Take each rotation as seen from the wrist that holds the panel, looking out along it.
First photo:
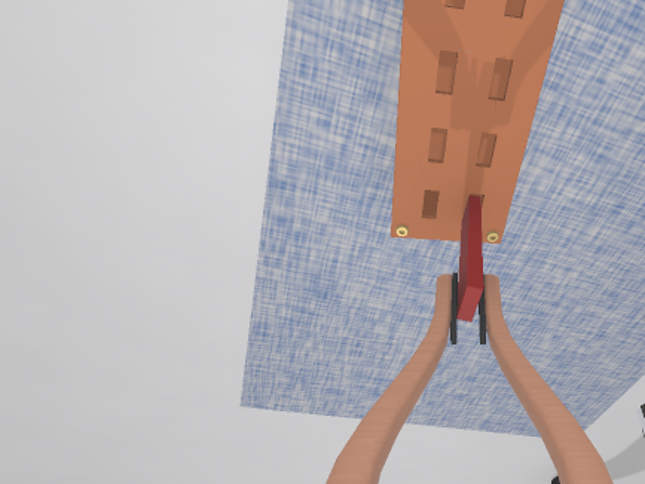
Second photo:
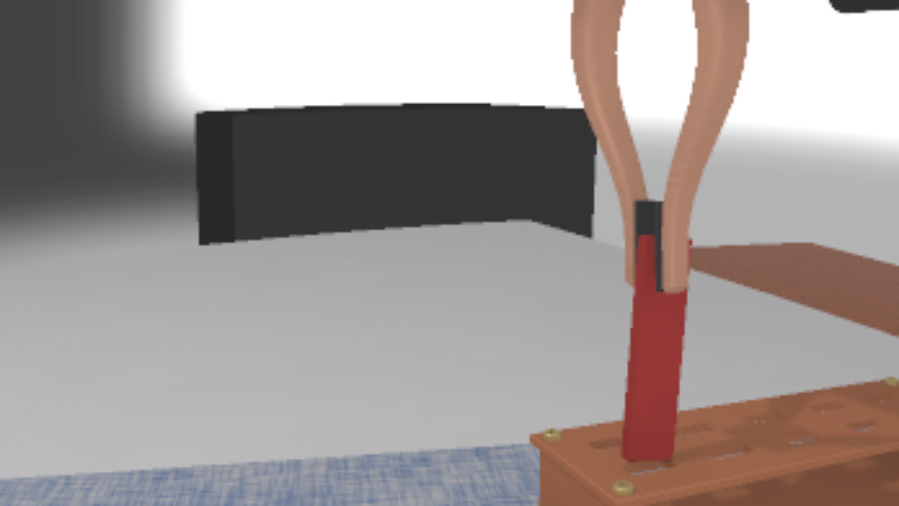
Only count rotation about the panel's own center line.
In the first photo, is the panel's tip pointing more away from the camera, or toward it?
away
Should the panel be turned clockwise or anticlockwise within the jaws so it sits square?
anticlockwise
